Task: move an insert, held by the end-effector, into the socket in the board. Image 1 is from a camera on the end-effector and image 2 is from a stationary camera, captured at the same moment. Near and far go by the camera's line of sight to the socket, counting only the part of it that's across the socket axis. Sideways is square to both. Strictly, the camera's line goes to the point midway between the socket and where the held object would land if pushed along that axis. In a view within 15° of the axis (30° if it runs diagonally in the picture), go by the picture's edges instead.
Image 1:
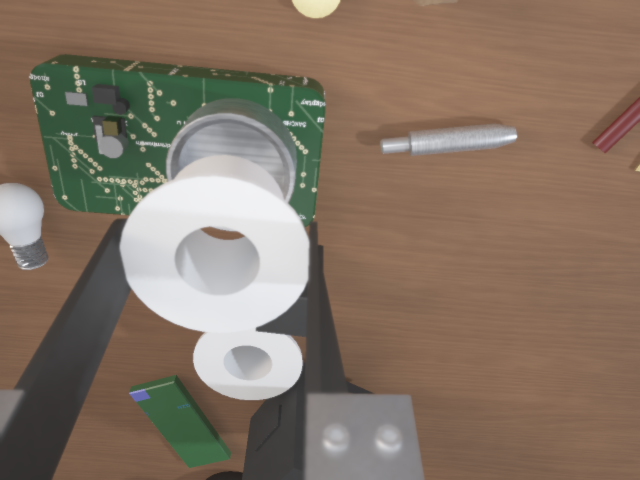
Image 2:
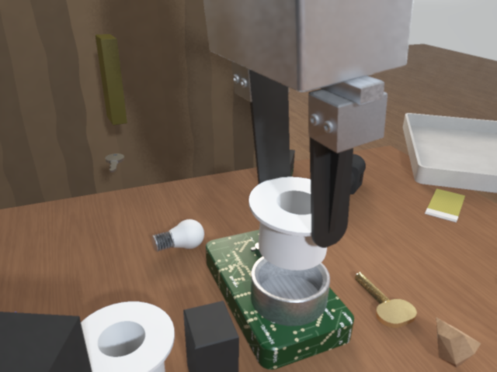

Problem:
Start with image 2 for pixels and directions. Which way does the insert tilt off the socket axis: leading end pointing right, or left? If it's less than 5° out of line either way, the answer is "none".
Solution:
none
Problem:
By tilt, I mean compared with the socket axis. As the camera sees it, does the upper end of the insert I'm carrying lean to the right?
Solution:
Yes
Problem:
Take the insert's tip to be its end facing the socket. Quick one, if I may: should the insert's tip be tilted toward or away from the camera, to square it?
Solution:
Toward
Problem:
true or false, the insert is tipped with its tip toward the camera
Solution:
false
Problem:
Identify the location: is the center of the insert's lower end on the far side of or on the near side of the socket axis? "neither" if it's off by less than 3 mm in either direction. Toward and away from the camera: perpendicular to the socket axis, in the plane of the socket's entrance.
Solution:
neither
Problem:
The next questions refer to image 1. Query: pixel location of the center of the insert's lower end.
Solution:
(226, 209)
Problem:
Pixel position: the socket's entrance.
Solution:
(230, 176)
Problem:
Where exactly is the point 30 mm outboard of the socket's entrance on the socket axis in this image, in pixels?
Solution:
(214, 222)
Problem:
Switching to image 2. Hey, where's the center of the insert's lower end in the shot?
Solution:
(291, 246)
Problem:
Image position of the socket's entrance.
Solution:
(290, 273)
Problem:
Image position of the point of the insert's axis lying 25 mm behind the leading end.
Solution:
(297, 206)
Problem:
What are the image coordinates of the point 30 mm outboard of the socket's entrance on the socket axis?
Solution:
(294, 227)
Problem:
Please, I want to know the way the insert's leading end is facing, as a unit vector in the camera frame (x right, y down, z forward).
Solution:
[-0.06, 0.85, 0.53]
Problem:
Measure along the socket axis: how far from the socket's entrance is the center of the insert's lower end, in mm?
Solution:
19 mm
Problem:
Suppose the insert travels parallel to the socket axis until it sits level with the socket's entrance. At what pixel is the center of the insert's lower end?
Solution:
(289, 276)
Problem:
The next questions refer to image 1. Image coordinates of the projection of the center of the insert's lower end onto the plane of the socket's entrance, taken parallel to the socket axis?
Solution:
(235, 181)
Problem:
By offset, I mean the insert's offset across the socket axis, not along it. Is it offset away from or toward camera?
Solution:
Away
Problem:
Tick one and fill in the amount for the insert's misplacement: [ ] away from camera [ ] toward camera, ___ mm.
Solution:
Away from camera, 1 mm
